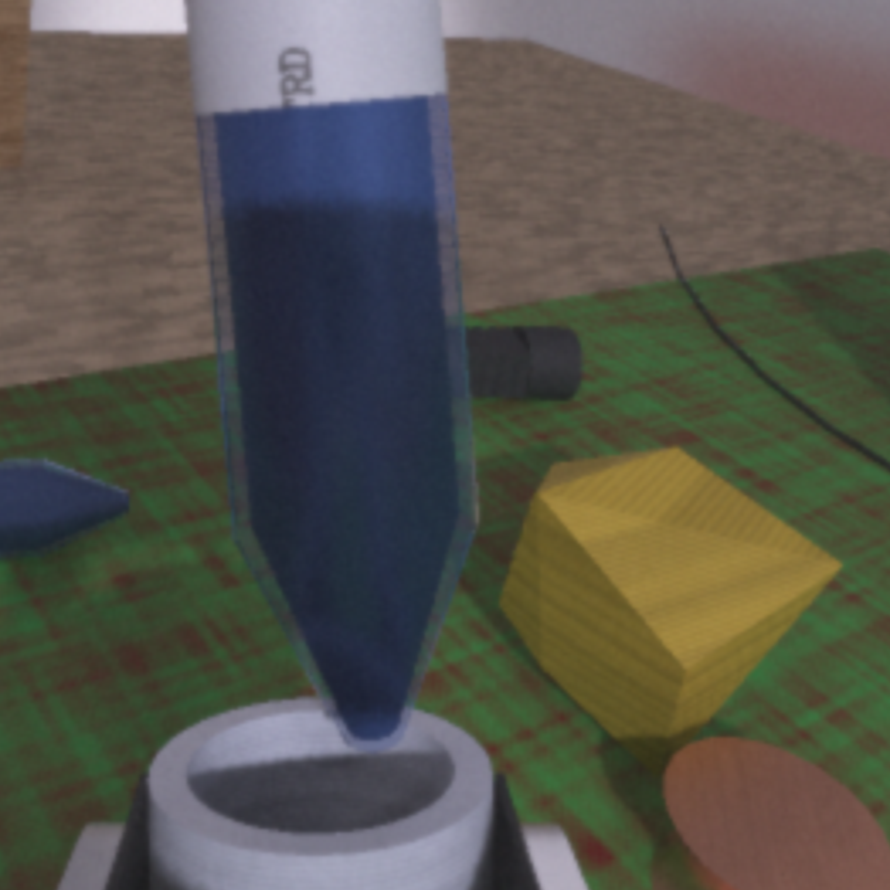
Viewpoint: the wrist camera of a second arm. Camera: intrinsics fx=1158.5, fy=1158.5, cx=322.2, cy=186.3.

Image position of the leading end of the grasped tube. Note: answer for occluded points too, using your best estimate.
(373, 734)

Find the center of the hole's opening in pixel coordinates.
(320, 765)

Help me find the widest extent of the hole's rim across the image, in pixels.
269 px

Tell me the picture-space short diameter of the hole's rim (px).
122 px

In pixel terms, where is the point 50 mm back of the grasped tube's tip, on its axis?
(329, 208)

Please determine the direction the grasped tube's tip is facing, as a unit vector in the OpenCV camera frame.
[0.08, 0.99, 0.07]

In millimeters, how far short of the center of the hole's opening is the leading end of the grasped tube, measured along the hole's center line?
1.8 mm

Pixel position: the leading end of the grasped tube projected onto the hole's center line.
(320, 745)

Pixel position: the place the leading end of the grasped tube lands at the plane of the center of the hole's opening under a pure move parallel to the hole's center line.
(373, 754)

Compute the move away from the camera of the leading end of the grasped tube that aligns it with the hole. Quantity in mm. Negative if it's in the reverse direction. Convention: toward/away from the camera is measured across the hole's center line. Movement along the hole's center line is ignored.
-2.2

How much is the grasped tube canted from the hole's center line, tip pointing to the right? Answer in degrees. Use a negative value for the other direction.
3.8

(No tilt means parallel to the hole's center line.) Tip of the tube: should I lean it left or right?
Left.

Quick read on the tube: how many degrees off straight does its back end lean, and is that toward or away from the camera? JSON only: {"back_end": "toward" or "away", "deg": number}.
{"back_end": "toward", "deg": 6.4}

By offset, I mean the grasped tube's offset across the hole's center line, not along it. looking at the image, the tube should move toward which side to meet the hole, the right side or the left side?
the left side

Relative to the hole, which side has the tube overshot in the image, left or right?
Right
